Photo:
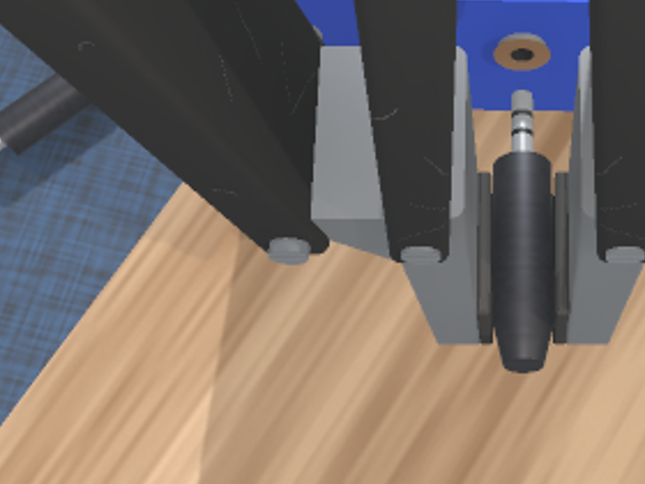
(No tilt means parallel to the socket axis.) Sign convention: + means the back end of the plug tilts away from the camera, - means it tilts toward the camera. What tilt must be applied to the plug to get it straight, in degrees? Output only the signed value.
+5
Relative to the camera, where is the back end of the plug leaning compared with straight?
Toward the camera
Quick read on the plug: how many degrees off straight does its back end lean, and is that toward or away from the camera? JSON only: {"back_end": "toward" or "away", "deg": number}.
{"back_end": "toward", "deg": 5}
